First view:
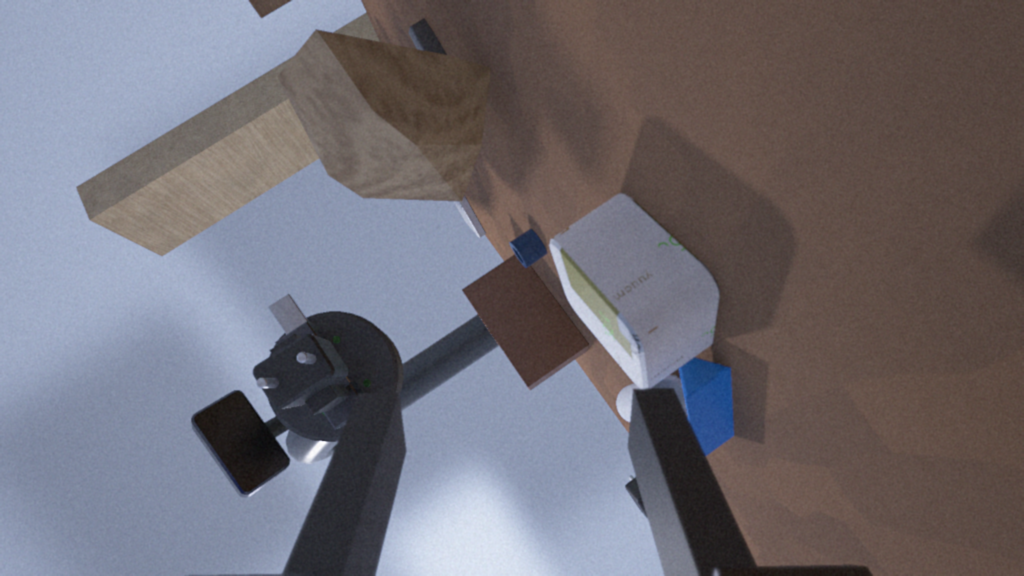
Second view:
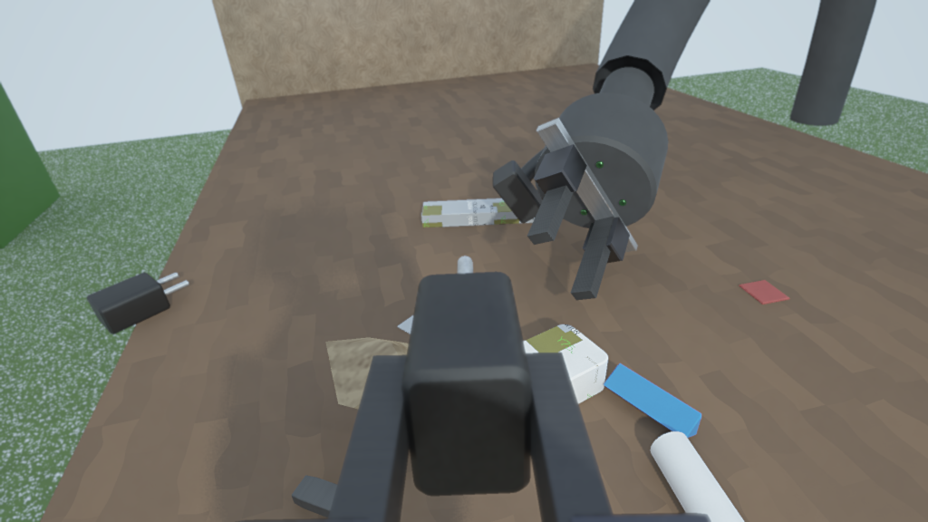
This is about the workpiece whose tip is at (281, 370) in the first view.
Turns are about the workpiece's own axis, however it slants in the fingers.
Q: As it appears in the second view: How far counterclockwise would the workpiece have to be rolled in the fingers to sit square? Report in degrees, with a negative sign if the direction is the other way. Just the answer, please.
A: -2
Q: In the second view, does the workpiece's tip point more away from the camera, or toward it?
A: away
